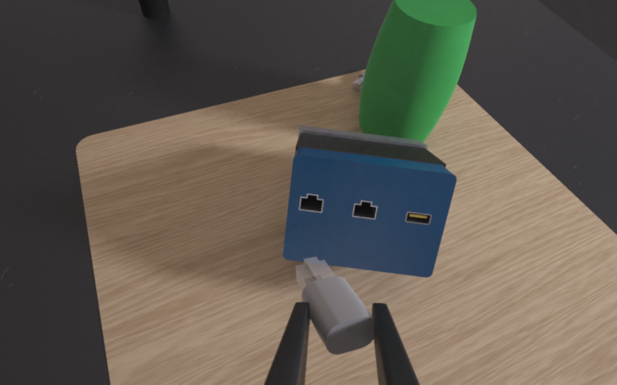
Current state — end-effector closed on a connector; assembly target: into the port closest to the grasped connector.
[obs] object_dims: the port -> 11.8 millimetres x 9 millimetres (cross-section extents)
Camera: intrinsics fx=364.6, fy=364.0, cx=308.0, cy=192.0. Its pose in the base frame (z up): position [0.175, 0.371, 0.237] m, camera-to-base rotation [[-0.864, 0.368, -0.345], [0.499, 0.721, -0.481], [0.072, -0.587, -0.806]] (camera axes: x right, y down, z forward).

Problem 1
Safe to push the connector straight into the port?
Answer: Not yet. Tilt the connector's back end 21 degrees to the left, pivoting on its tip. Roll it 9 degrees clockwise, as seen from its back end. Move the connector 0.21 cm to the left and 0.37 cm toward the viewer. Then push it straight in.

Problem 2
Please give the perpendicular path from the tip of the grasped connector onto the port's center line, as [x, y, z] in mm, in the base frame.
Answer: [0.6, -3.0, 2.9]

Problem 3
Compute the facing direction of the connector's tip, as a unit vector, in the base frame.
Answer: [-0.15, -0.83, -0.54]

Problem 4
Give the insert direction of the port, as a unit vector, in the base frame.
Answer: [-0.48, -0.66, -0.58]

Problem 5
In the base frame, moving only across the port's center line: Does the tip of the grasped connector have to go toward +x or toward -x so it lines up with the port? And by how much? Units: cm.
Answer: +x, 0.06 cm
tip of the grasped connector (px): (310, 269)
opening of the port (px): (311, 204)
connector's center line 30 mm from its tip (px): (341, 319)
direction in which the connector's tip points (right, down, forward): [-0.32, -0.33, 0.89]
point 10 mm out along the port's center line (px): (310, 211)
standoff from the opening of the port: 6.27 cm
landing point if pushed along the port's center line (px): (314, 211)
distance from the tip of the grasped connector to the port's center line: 0.43 cm
